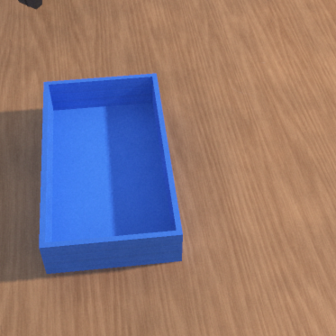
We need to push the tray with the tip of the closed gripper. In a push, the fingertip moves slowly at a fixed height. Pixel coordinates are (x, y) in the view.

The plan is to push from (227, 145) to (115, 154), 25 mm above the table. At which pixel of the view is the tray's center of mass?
(107, 168)

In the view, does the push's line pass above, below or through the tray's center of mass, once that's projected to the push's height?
Through it

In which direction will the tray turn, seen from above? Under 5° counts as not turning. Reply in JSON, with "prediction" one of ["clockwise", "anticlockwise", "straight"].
{"prediction": "straight"}
